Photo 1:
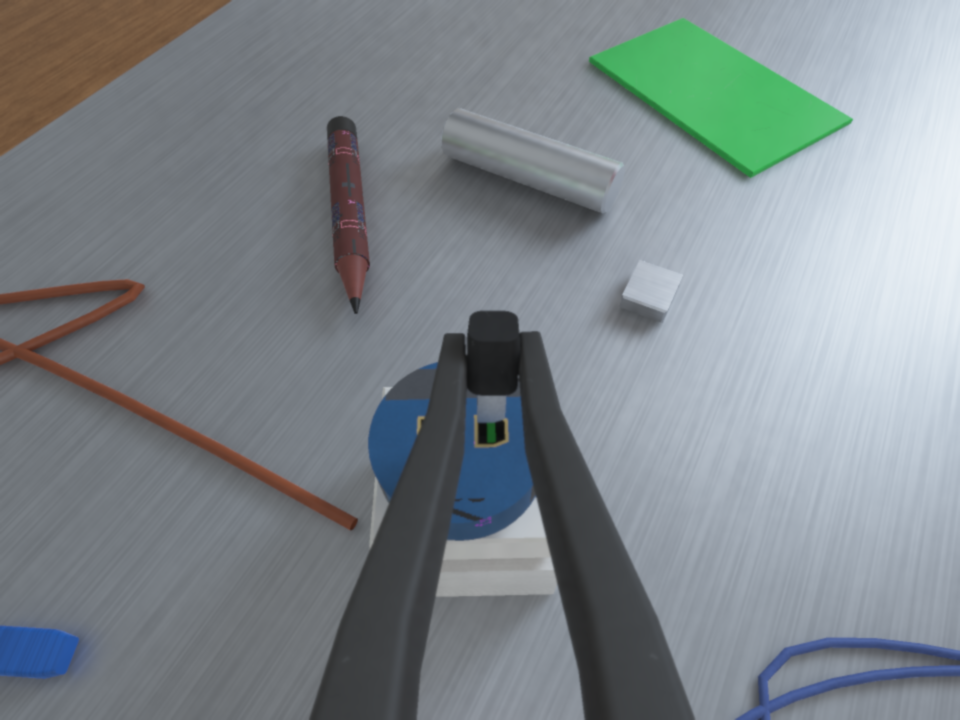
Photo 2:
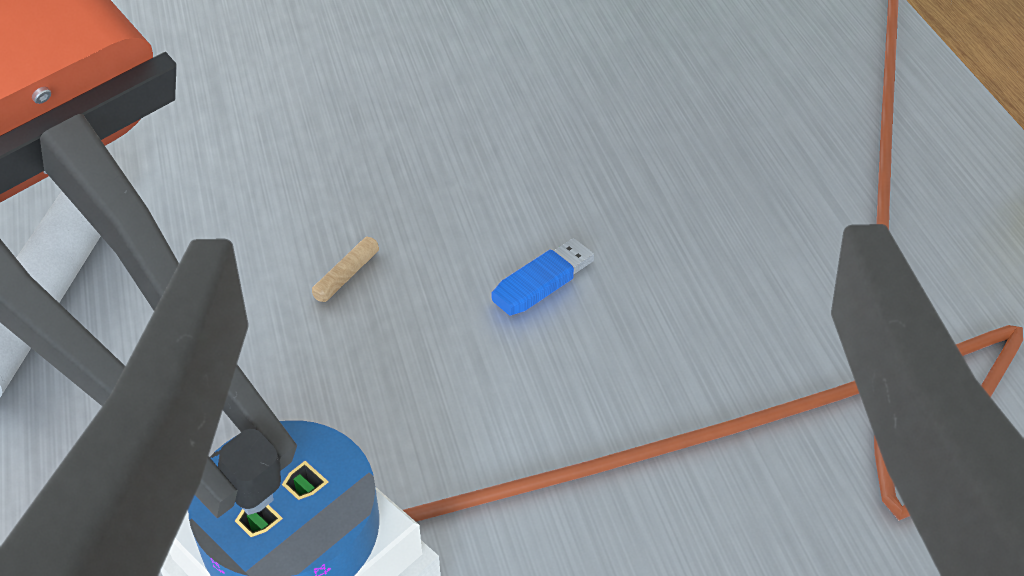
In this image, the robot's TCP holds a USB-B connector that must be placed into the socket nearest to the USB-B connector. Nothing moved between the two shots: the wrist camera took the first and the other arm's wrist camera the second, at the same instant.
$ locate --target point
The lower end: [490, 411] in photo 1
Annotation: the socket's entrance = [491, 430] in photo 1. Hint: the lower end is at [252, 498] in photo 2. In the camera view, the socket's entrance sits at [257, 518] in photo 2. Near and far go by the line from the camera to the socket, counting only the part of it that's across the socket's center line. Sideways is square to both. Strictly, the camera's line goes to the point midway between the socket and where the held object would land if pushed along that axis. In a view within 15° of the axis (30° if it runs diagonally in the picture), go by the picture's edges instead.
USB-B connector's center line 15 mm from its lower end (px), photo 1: [492, 370]
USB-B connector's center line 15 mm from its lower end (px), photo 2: [250, 477]
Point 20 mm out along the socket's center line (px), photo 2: [245, 475]
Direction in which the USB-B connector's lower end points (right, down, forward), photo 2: [-0.15, 0.51, 0.85]
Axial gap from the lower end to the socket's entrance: 10 mm
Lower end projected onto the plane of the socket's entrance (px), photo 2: [258, 519]
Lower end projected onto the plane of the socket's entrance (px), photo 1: [491, 428]
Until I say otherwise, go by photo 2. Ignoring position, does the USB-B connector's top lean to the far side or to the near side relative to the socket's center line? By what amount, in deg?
Near side, 14.1°
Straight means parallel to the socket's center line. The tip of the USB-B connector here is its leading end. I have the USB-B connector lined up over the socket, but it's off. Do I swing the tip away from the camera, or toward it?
Toward the camera.
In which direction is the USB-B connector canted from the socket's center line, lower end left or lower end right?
Left
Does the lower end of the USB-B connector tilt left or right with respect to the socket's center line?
Left
